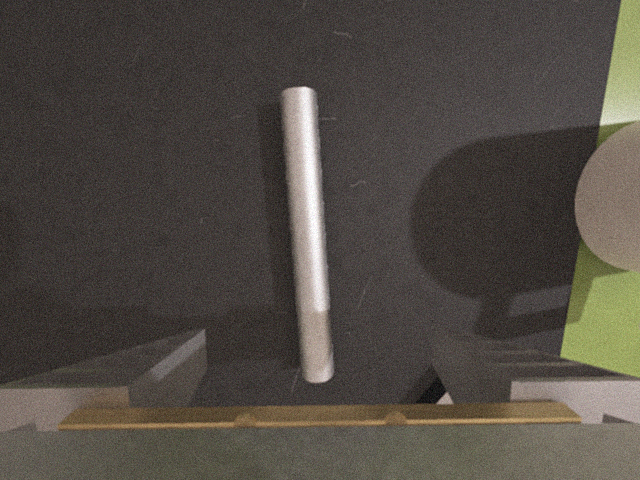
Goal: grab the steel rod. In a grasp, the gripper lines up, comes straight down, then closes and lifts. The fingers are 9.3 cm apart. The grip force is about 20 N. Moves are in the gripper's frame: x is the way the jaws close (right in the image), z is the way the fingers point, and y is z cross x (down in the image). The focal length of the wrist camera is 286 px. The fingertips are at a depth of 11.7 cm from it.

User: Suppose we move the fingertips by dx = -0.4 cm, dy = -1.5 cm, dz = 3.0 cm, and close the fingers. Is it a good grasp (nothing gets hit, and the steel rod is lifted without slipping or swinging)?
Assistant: No.
